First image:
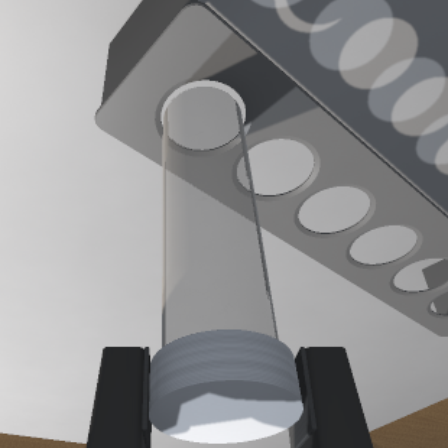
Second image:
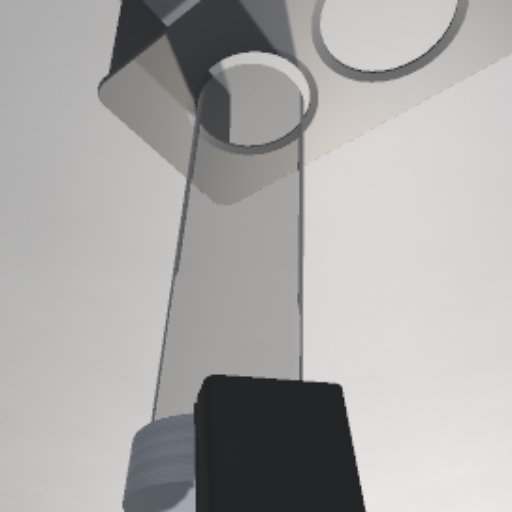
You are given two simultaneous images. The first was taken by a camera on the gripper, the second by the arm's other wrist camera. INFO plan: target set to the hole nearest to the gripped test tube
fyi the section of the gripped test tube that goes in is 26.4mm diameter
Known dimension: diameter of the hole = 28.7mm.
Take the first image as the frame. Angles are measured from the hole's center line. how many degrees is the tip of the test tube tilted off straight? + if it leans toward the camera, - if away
-3°

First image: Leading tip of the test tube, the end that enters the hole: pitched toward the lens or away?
Away
